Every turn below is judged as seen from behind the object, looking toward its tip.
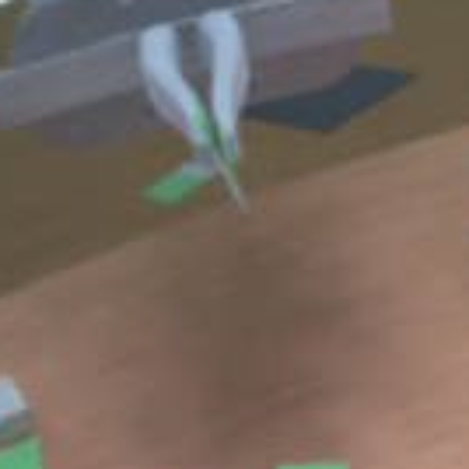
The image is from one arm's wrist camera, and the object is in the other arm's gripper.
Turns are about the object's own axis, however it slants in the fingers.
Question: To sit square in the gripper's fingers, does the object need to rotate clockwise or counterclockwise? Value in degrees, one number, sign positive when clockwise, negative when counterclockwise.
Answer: -15
